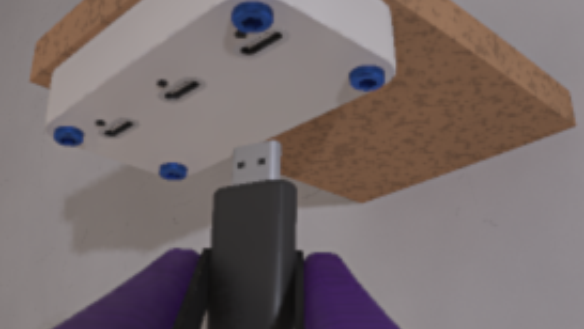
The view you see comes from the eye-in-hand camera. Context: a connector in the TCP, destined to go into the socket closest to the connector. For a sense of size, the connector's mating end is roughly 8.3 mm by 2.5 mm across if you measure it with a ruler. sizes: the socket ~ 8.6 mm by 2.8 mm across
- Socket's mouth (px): [261, 43]
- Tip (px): [256, 145]
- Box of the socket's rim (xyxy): [240, 30, 282, 54]
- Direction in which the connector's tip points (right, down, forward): [0.01, -0.92, 0.39]
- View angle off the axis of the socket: 57 deg
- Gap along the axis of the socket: 15 mm
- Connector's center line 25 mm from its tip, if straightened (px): [257, 304]
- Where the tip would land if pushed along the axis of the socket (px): [257, 60]
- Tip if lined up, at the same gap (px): [260, 130]
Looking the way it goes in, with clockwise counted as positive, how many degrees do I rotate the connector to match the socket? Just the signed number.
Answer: -17
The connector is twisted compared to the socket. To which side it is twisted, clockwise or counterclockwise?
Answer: Clockwise
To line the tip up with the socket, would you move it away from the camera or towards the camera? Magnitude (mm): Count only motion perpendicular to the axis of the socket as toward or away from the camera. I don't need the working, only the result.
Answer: Towards, 5 mm
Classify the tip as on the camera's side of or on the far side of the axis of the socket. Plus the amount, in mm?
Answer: Far side, 5 mm
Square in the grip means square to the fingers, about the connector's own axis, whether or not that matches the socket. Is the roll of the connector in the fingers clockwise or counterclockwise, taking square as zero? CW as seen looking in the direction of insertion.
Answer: Counterclockwise
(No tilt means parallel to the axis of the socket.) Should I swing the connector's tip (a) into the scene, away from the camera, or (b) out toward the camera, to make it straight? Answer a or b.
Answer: a
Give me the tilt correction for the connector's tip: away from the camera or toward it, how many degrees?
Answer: Away from the camera, 2°
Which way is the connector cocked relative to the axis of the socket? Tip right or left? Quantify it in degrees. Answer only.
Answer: Right, 2 deg
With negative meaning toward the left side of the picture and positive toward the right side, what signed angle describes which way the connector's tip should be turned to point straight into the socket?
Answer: -2°
